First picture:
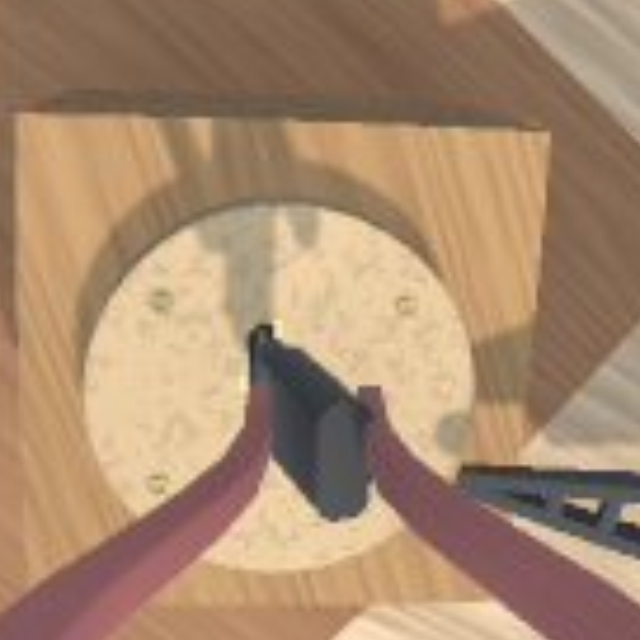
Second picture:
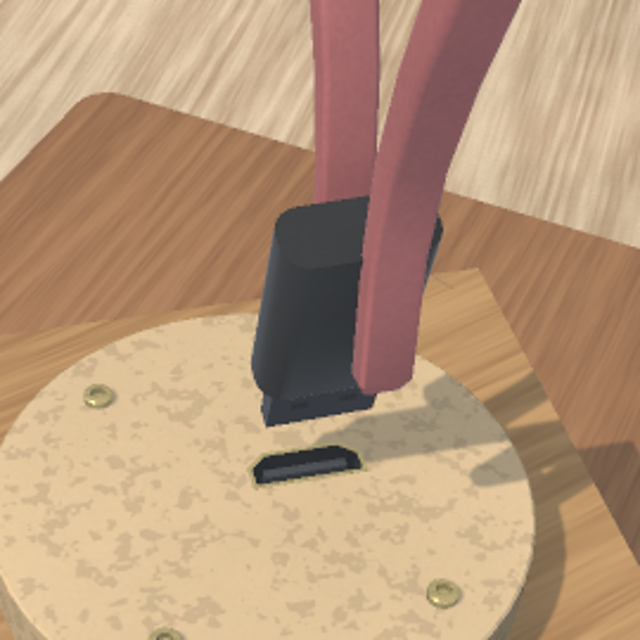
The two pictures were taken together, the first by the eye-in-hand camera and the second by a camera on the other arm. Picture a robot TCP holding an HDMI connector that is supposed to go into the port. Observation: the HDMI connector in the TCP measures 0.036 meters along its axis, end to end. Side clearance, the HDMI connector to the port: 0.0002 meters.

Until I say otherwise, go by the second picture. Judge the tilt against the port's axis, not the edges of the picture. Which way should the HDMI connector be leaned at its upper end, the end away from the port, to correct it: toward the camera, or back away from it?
Back away from it
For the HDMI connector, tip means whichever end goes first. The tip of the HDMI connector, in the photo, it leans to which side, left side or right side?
left
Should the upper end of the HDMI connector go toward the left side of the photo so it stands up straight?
Yes
